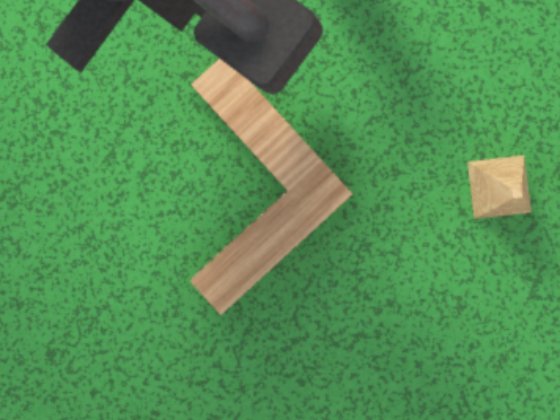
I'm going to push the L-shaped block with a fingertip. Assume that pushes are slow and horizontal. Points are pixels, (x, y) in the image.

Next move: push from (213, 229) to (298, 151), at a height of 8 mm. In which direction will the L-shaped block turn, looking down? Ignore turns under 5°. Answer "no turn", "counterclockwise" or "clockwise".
no turn
